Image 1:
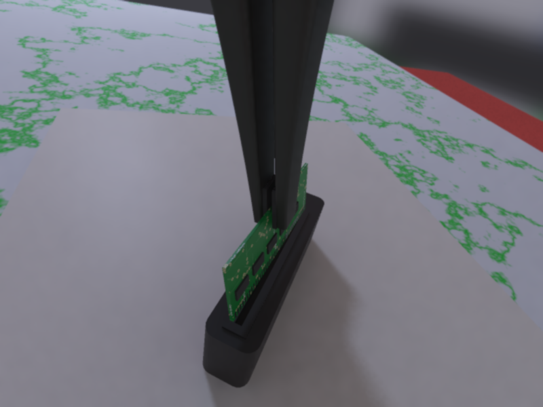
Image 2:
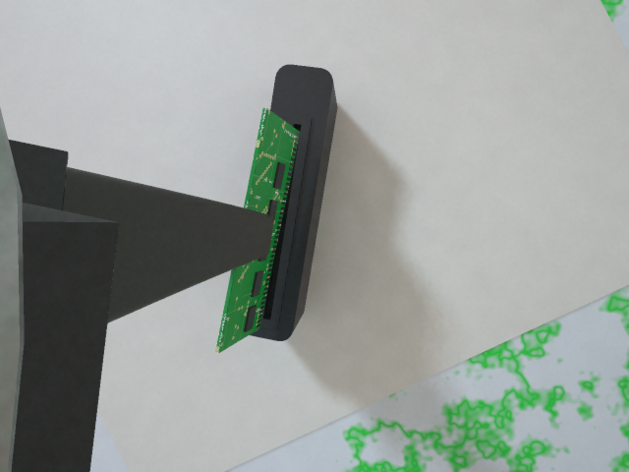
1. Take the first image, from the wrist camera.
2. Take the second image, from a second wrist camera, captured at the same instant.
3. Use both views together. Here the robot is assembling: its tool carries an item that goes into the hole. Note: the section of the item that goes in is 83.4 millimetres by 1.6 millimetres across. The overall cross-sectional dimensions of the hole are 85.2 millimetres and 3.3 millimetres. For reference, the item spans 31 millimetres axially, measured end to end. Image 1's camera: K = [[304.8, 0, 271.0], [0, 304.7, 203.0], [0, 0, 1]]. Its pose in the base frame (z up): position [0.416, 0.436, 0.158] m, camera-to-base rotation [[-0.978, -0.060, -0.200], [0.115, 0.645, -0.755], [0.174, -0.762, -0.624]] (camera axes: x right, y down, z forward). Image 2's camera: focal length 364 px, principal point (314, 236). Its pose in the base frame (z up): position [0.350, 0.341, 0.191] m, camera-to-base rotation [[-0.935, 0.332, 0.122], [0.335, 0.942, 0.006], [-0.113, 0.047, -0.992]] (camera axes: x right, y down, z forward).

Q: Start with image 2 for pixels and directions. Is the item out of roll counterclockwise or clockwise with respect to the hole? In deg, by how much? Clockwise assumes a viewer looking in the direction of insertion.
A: 3.2° clockwise

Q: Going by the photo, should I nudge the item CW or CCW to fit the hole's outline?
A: Nudge it 3.2° CCW.

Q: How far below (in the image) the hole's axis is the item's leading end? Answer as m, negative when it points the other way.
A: 0.0037

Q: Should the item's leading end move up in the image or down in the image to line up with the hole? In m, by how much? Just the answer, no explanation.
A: 0.0037 m up

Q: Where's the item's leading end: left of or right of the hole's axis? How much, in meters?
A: 0.0005 m left

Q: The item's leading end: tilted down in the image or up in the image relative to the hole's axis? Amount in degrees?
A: 1.0° down

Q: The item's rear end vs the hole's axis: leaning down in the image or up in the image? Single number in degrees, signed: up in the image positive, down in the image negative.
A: 1.0

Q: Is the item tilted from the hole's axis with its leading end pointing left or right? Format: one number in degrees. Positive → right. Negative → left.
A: 11.1

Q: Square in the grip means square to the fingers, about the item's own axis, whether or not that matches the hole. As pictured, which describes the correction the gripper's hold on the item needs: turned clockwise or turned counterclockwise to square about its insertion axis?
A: It needs to be turned counterclockwise.

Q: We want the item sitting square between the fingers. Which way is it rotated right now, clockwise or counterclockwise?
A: Right now it's rotated clockwise, by 3.2°.

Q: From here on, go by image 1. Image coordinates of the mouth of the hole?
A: (275, 257)

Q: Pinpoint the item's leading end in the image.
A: (274, 253)

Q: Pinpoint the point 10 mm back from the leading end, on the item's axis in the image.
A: (274, 239)

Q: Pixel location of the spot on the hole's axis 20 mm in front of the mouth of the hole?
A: (282, 230)

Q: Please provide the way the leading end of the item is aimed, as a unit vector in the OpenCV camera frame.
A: [0.01, 0.81, 0.59]

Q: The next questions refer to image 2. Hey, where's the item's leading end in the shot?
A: (277, 232)

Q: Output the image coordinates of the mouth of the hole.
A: (281, 223)

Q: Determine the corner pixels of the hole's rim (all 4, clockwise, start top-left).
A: (293, 124), (301, 125), (270, 319), (263, 317)

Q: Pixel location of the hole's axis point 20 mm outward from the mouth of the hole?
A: (271, 224)

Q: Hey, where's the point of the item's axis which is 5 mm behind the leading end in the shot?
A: (272, 232)

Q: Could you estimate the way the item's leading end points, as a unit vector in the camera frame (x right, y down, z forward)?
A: [0.30, -0.03, 0.95]

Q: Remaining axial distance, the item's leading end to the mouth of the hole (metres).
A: 0.0062 m

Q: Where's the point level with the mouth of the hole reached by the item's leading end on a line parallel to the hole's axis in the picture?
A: (280, 232)

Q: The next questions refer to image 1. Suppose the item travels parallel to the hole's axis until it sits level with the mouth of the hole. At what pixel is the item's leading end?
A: (272, 261)
